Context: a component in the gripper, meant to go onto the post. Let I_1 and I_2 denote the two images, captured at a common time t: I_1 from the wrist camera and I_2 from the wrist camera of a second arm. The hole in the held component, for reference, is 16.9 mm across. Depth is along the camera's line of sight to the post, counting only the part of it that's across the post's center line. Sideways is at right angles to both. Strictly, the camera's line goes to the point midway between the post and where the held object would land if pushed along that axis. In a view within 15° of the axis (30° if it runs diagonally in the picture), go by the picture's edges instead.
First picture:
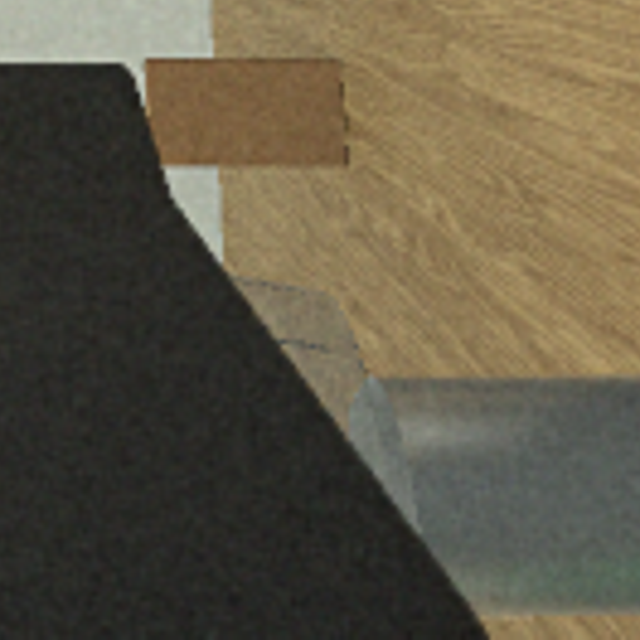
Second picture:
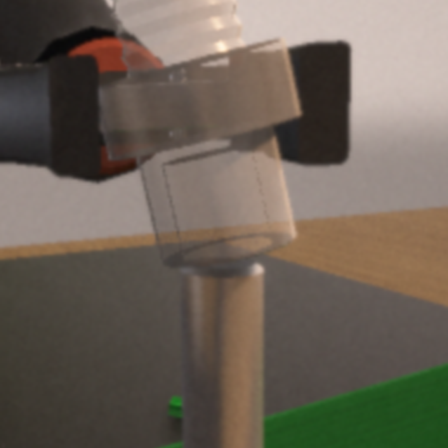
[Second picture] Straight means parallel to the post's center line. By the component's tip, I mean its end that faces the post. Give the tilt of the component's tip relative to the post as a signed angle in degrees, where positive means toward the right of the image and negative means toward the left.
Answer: +12°

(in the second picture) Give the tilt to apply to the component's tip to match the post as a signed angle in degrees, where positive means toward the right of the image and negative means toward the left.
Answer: -12°

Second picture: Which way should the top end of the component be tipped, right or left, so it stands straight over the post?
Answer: It should be tipped right.

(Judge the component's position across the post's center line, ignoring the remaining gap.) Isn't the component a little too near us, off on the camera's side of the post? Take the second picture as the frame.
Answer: Yes

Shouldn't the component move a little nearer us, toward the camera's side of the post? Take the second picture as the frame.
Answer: No

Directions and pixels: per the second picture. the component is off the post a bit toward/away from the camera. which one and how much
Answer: toward, 3.5 mm

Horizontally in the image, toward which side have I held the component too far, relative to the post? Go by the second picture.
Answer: The right.

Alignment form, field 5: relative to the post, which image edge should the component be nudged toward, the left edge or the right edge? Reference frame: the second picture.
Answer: Left edge
